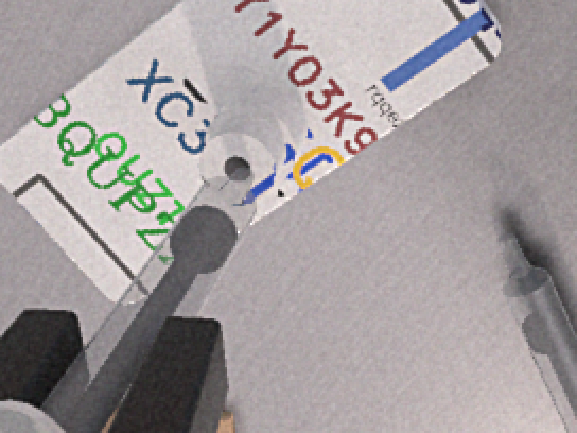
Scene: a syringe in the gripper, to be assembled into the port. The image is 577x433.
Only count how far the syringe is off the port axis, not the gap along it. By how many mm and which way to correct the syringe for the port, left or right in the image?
1.5 mm left
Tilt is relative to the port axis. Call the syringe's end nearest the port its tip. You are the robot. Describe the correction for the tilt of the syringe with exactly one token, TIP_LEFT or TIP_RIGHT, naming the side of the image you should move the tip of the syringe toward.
TIP_LEFT
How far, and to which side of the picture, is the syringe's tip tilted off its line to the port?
2° to the right
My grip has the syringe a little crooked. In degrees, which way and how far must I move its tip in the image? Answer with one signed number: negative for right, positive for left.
2°
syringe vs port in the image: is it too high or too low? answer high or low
low
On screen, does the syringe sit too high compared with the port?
No
